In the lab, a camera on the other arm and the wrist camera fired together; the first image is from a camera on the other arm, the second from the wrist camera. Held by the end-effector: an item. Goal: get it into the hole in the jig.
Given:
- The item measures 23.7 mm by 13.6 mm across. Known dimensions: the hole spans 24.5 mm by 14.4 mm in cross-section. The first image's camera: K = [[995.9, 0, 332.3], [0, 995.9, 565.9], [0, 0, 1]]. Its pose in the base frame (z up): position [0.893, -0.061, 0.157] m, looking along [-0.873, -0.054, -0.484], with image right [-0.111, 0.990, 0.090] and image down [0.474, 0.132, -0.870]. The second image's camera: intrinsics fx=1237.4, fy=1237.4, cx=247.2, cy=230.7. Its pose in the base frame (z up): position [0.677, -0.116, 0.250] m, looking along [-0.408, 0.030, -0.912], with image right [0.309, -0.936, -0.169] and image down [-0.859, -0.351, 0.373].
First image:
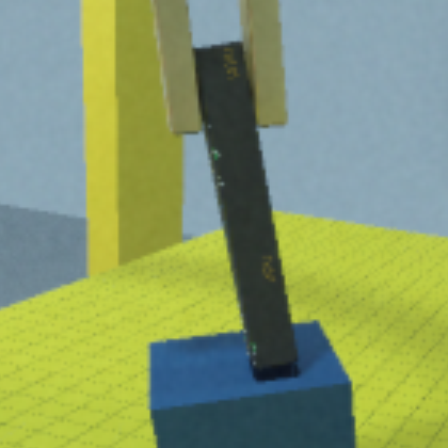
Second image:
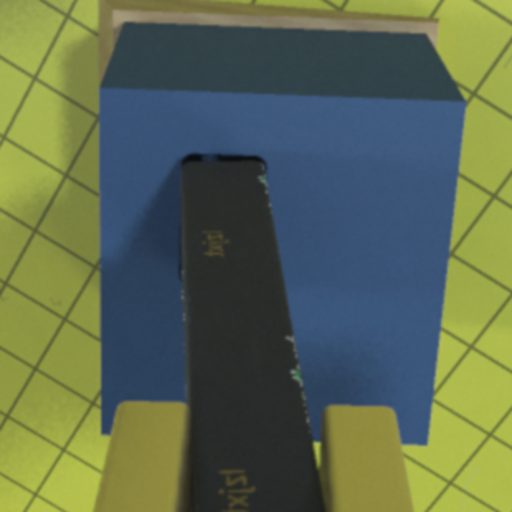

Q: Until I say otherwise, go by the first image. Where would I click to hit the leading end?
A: [272, 357]
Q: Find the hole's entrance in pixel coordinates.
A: [273, 366]
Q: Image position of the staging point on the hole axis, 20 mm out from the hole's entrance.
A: [266, 304]
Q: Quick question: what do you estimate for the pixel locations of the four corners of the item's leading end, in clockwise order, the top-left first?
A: [249, 353], [287, 346], [297, 361], [257, 369]
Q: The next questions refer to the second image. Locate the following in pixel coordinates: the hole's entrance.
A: [222, 222]
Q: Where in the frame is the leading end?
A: [222, 224]
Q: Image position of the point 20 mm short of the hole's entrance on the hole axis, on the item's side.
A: [220, 270]
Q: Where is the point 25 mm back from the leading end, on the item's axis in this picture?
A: [230, 302]
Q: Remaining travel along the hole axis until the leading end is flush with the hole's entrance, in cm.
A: 0.33 cm
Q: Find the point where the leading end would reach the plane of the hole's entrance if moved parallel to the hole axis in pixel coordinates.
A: [222, 216]
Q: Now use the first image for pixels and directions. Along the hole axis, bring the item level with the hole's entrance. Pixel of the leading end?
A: [274, 367]
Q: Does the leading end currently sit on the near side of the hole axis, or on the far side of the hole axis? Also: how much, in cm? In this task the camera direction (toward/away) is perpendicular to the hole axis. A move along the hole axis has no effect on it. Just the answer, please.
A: 0.10 cm to the near side
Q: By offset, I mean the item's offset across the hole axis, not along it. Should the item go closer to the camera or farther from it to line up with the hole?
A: Farther
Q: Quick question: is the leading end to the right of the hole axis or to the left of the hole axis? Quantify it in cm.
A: 0.00 cm
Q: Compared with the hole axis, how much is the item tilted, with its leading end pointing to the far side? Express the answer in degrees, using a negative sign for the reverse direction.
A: -5.0
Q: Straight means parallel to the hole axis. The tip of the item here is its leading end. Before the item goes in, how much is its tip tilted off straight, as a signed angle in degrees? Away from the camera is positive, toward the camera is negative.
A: -5.0°
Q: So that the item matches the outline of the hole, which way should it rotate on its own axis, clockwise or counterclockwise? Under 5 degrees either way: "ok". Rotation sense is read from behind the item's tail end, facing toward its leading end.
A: ok
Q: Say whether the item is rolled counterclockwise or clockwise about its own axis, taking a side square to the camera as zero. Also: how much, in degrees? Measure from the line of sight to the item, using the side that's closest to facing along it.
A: 4.7 degrees counterclockwise
